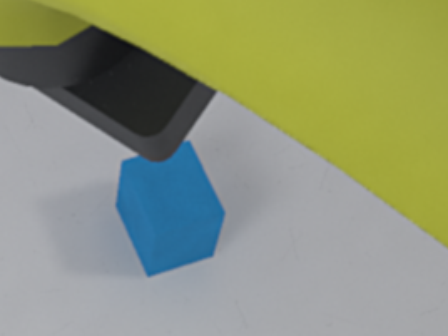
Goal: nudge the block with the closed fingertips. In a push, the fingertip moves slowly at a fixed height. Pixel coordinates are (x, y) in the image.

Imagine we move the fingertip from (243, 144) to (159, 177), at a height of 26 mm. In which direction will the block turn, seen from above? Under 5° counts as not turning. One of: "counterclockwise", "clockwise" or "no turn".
counterclockwise

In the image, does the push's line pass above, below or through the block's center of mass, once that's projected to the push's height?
Above it

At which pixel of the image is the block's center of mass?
(168, 209)

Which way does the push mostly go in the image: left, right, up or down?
left
